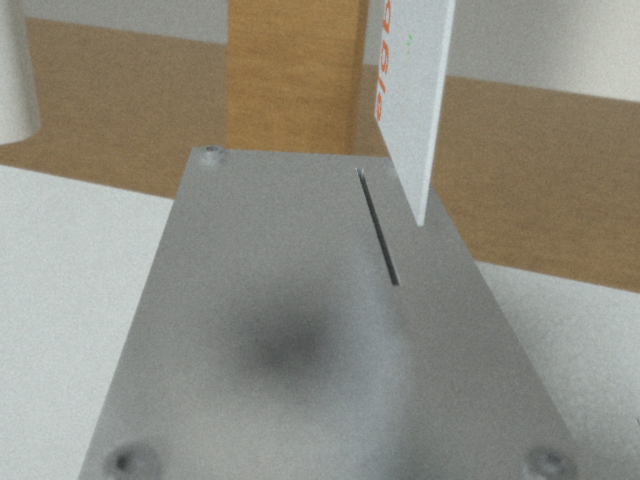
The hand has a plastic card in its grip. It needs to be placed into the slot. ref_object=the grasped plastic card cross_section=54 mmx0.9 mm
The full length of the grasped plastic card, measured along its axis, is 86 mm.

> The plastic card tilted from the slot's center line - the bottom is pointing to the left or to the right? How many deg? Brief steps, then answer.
Bottom at (394, 161)
20 mm back along its center line: (405, 59)
If it were straight, that would be at (408, 58)
The difference has a component of 2.6 px to the left
At about 5.5 px/mm, that's 2.6 / 5.5 = 0.5 mm
Its back end leans asin(0.5 / 20) = 1° that way, so its bottom points to the right
So: right, 1°
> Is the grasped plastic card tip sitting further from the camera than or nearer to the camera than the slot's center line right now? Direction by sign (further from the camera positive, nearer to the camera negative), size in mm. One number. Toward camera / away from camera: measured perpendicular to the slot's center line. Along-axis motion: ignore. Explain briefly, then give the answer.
Bottom at (394, 161), slot at (374, 215)
Gap along the axis ≈ 12.5 mm
Pushed straight in, it lands at (386, 218)
Its miss has a component of 0.8 px nearer to the camera
Scale that way ≈ 2.01 px/mm
Offset = 0.8 / 2.01 = 0.4 mm
So: -0.4
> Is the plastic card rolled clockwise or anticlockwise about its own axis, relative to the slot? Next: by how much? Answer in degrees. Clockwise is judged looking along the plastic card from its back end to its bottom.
0°
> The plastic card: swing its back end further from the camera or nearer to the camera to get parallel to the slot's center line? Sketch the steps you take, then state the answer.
If it were straight, the plastic card would be seen about 70° from end-on
It's seen about 68° from end-on
Its back end leans 70 - 68 = 2° nearer to the camera, so its bottom points further from the camera
So: further
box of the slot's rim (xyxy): [357, 169, 399, 281]
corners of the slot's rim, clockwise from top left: (357, 169), (362, 169), (399, 281), (391, 281)
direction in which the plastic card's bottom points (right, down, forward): [-0.05, 0.87, 0.49]
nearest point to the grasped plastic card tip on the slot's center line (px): (381, 158)
